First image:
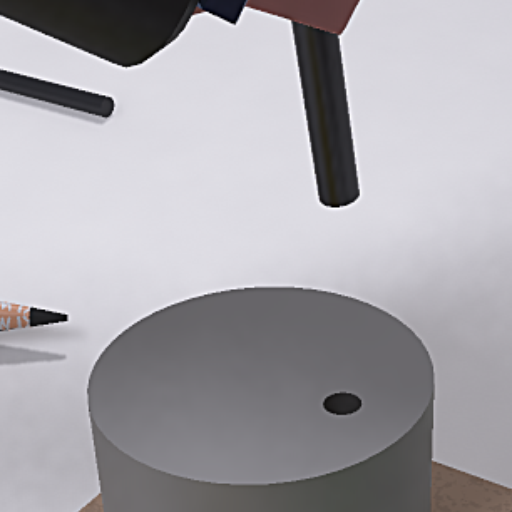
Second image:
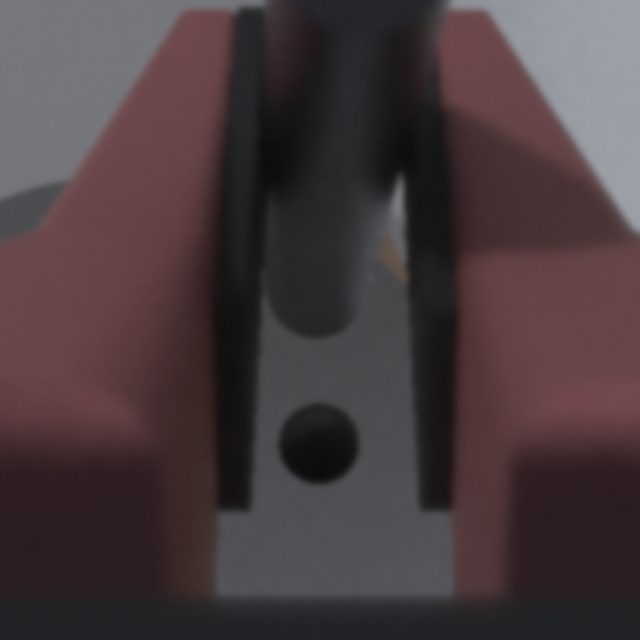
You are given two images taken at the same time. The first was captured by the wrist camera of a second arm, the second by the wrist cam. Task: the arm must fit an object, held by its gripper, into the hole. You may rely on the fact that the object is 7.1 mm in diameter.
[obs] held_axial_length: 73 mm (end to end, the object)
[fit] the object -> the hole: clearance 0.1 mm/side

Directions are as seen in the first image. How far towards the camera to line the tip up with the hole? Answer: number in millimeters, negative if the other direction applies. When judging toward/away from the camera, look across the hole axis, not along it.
-0.1
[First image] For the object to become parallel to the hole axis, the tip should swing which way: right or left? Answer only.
left
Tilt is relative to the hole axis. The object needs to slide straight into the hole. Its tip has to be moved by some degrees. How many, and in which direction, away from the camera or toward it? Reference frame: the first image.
6 degrees, toward the camera.
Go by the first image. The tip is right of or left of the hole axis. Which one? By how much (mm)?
right, 0.1 mm
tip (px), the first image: (339, 195)
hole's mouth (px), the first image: (342, 403)
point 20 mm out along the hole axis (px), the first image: (340, 314)
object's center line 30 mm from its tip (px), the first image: (316, 38)
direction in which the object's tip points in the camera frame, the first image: [0.21, 0.71, 0.68]
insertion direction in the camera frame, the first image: [0.10, 0.78, 0.61]
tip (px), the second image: (316, 287)
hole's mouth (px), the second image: (319, 443)
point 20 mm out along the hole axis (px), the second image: (317, 382)
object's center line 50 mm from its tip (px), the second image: (341, 105)
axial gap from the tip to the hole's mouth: 44.2 mm
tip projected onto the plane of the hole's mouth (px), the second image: (320, 443)
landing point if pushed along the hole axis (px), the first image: (342, 404)
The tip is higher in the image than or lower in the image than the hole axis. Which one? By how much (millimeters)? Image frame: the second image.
0.0 mm
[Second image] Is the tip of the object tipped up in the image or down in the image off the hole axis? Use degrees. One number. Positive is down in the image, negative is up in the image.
-8
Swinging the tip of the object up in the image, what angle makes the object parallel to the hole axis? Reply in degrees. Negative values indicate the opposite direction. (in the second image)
-8
